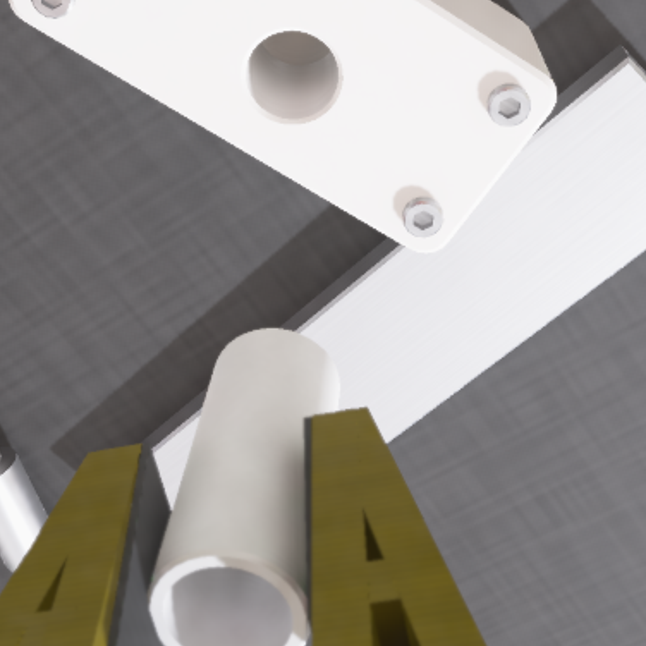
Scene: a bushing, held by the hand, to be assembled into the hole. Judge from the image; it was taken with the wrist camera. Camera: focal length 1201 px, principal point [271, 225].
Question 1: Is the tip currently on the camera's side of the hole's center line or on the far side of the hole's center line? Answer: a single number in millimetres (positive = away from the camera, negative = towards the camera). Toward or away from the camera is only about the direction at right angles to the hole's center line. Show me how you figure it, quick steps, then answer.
Tip at [276, 383], hole at [291, 77]
Gap along the axis ≈ 59.3 mm
Pushed straight in, it lands at [302, 127]
Its miss has a component of 48.9 px away from the camera
Scale that way ≈ 7.29 px/mm
Offset = 48.9 / 7.29 = 6.7 mm
Answer: +6.7
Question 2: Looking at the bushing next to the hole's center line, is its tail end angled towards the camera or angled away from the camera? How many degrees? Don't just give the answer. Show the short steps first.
Tip at [276, 383]
20 mm back along its center line: [244, 538]
If it were straight, that would be at [260, 541]
The difference has a component of 0.4 px towards the camera
At about 10.88 px/mm, that's 0.4 / 10.88 = 0.0 mm
Its tail end leans asin(0.0 / 20) = 0° that way
Answer: 0°
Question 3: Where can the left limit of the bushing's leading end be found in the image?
[213, 373]
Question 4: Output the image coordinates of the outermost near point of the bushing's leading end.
[283, 329]
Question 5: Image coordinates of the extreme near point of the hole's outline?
[297, 32]
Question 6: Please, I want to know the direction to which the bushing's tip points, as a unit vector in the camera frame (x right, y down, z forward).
[0.12, -0.44, 0.89]
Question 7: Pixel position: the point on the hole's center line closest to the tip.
[259, 313]
